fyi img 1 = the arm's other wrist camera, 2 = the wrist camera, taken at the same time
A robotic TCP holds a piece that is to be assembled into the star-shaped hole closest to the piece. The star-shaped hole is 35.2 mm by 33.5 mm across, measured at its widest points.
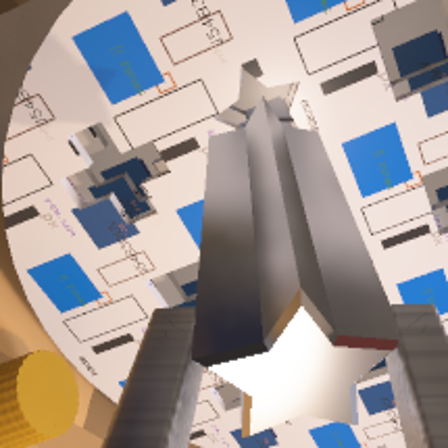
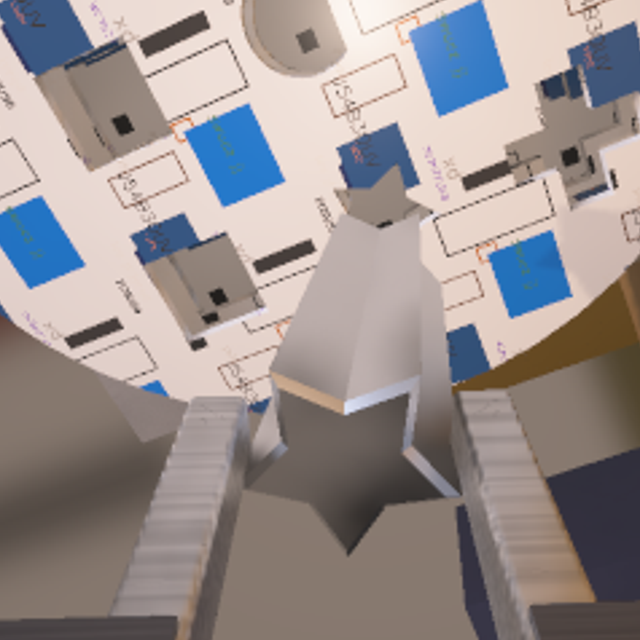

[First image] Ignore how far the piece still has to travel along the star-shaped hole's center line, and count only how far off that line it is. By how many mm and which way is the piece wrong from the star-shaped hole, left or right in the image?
1.7 mm right

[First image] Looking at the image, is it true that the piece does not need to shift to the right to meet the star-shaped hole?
Yes

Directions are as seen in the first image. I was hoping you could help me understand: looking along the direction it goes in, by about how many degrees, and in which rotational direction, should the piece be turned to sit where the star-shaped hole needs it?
22° counterclockwise

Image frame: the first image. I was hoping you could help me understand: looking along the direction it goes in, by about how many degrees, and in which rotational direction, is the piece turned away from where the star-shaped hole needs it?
22° clockwise

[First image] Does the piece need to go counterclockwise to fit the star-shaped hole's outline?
Yes

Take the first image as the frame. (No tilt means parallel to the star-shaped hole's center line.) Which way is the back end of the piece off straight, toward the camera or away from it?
Away from the camera, by 2°.

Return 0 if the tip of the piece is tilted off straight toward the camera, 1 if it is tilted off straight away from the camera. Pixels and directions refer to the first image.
0

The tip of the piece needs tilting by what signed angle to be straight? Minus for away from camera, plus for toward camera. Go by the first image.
-2°

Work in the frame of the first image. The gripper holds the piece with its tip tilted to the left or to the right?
The tip is tilted to the left.

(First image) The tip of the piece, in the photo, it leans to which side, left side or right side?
left
